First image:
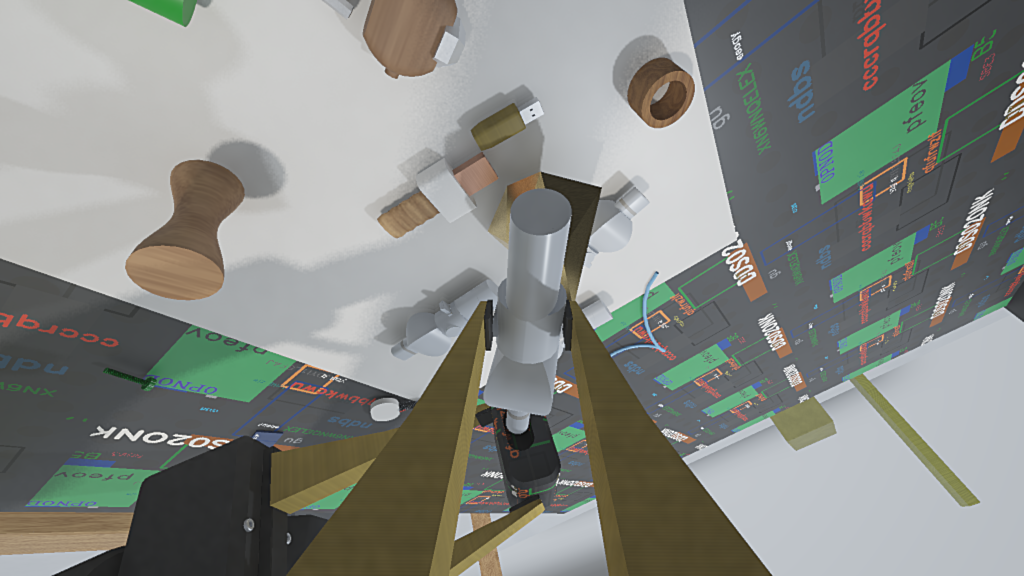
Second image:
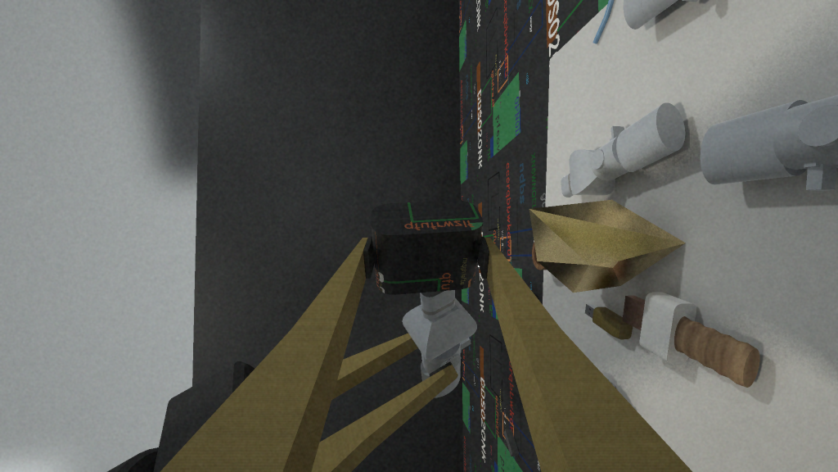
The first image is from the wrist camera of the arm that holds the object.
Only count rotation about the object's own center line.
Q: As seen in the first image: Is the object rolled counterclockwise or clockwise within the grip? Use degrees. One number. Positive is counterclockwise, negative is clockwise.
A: -9
